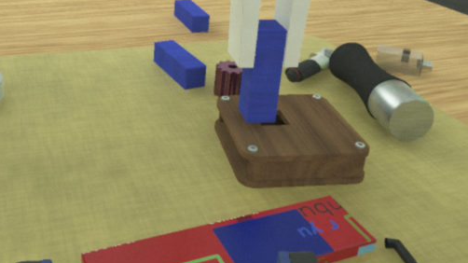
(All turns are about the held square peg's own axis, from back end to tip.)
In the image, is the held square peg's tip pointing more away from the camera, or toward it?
Away
